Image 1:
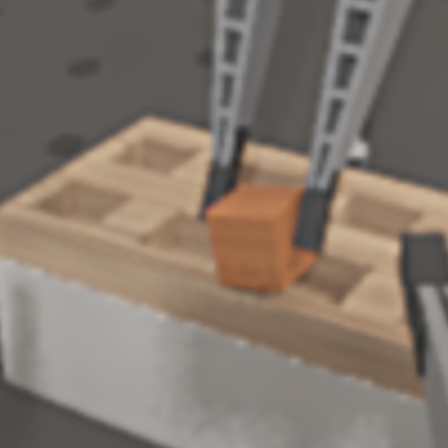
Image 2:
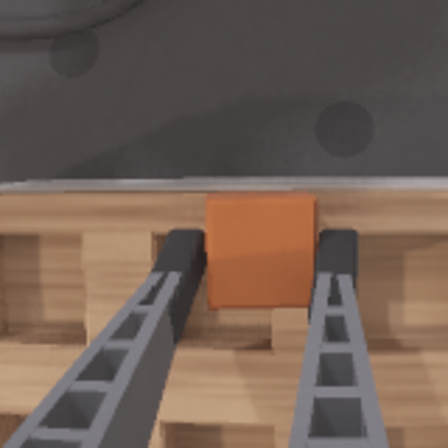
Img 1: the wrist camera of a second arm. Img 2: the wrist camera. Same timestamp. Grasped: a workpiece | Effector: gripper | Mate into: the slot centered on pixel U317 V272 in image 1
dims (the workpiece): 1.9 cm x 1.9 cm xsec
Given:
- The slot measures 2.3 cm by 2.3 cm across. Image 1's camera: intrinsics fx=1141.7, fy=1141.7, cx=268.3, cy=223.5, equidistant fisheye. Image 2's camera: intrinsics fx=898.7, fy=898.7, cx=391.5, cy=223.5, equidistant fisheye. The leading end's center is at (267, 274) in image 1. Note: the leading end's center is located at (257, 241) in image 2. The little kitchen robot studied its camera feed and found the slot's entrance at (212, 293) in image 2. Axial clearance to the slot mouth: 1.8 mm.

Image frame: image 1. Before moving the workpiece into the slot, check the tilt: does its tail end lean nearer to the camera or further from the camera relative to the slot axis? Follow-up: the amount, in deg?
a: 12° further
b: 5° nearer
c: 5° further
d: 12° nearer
c
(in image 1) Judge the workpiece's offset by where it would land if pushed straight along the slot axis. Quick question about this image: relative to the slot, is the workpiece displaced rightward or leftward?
It's displaced leftward.
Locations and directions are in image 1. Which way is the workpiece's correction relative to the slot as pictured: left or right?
Right
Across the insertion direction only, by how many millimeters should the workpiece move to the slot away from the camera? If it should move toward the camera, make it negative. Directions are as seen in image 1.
+5.4 mm
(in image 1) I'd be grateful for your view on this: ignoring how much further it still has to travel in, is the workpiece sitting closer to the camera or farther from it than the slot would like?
closer
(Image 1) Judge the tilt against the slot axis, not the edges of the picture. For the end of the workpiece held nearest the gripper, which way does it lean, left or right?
left
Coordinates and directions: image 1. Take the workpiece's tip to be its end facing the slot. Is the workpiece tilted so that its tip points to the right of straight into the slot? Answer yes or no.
yes
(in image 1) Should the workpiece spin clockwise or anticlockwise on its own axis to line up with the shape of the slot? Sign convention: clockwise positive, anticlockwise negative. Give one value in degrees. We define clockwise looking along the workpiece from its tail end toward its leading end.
0
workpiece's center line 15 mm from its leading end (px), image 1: (259, 221)
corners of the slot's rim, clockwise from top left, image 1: (258, 279), (298, 243), (374, 265), (337, 304)
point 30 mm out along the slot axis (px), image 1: (323, 170)
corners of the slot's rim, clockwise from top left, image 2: (154, 234), (269, 235), (271, 351), (159, 349)
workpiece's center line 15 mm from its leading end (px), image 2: (260, 250)
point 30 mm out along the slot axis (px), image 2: (177, 323)
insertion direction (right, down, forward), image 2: [0.00, -0.09, 1.00]
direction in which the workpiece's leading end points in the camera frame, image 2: [-0.19, -0.08, 0.98]
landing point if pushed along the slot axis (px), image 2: (258, 240)
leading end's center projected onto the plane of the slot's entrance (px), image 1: (267, 280)
